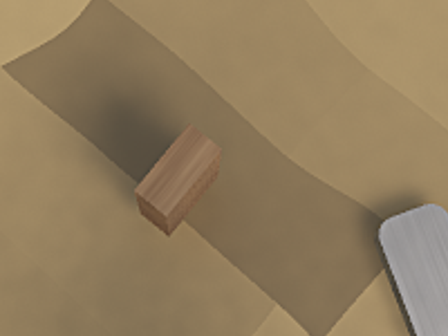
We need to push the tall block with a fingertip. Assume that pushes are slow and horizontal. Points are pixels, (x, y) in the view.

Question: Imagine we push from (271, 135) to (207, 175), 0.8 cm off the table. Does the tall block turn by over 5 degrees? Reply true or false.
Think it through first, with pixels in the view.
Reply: In the view, it goes mostly left.
The center of mass is at (178, 183). Projected to the push's height, it's at (179, 192).
The push's line passes through the center of mass.
Pushing left, through the center of mass, slides it with almost no turn.
Answer: false
